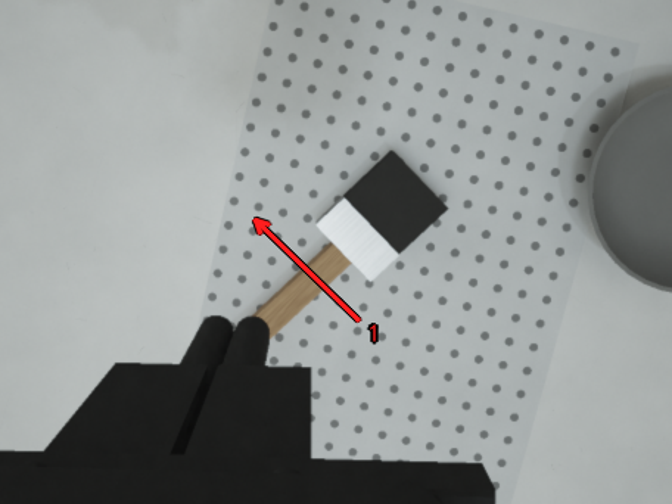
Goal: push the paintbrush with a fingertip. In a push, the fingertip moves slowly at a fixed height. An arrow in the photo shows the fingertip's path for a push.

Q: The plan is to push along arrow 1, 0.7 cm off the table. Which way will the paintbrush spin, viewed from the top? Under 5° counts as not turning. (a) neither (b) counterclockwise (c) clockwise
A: c
